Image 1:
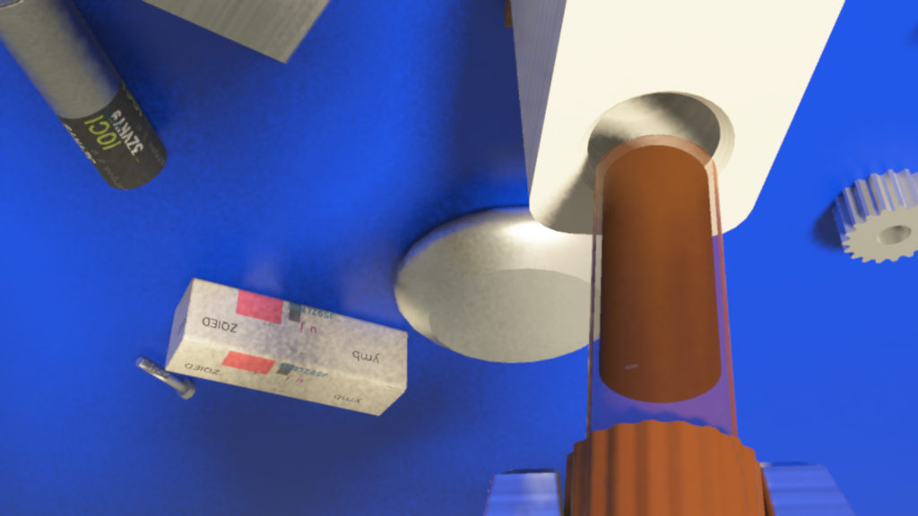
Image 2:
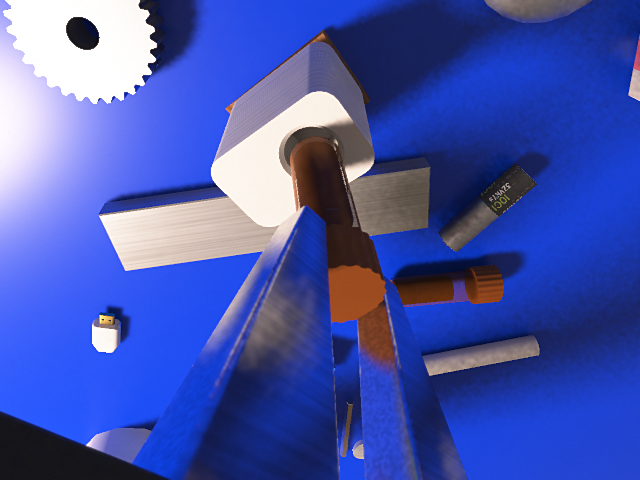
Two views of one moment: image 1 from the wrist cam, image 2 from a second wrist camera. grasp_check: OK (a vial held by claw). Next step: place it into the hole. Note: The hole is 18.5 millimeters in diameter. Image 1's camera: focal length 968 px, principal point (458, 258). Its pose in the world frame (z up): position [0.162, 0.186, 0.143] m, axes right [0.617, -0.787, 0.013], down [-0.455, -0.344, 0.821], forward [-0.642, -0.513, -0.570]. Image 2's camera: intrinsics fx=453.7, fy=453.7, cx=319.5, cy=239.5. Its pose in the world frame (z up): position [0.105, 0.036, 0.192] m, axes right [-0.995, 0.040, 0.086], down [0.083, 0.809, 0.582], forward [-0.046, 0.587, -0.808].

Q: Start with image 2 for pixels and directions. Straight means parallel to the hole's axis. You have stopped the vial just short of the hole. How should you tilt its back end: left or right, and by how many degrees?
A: Left, 6°
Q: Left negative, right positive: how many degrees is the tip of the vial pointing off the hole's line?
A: -6°
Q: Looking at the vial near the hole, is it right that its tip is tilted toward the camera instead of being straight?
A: Yes
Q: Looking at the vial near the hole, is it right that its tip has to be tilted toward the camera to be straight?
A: No
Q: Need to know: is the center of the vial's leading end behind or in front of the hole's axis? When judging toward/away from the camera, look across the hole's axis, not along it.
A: In front
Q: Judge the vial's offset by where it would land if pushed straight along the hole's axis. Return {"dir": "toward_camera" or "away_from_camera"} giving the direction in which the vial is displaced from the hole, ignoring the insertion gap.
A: {"dir": "toward_camera"}
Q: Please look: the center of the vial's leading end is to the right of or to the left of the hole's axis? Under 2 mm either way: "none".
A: none
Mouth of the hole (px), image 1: (655, 151)
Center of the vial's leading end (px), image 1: (655, 173)
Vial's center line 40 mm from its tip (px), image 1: (660, 431)
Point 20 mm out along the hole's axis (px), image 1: (679, 261)
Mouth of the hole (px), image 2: (311, 154)
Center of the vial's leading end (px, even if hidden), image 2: (315, 157)
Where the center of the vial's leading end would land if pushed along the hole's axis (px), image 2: (315, 153)
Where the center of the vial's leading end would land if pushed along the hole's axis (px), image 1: (651, 159)
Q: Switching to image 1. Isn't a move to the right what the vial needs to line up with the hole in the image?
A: Yes
